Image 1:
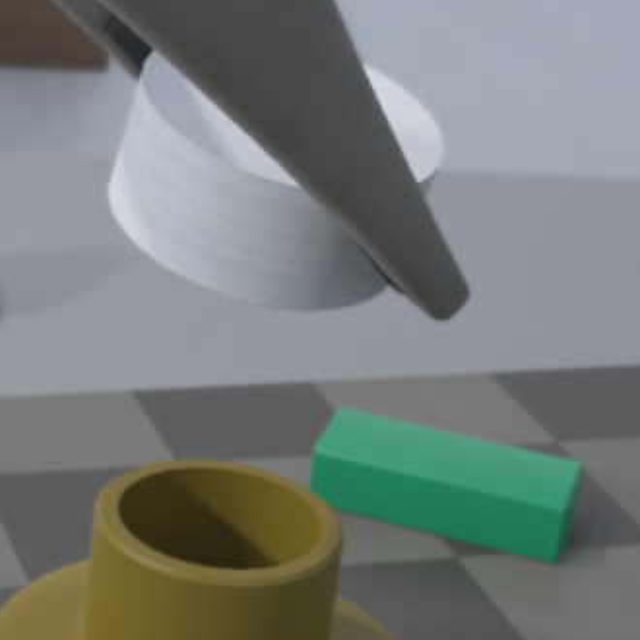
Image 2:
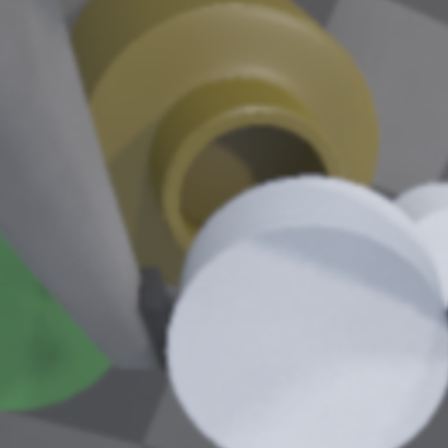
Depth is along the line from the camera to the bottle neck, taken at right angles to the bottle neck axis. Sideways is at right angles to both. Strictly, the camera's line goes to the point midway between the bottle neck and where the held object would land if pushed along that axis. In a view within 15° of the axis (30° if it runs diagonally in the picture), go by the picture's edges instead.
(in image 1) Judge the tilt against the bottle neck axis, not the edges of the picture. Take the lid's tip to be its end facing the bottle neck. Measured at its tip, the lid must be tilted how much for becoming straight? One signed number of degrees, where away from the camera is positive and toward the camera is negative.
-9°

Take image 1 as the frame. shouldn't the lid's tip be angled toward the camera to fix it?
yes

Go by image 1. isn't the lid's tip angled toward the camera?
no

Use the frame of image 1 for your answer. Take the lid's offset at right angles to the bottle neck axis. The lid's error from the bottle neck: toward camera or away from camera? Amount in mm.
Toward camera, 1.2 mm.

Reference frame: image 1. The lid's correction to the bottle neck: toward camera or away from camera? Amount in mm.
Away from camera, 1.2 mm.

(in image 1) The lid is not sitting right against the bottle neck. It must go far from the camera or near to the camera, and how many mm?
Far from the camera, by 1.2 mm.

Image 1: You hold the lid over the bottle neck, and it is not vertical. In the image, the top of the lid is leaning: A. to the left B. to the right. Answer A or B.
B

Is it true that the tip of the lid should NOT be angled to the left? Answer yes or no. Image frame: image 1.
yes

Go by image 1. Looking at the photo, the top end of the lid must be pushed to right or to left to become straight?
left
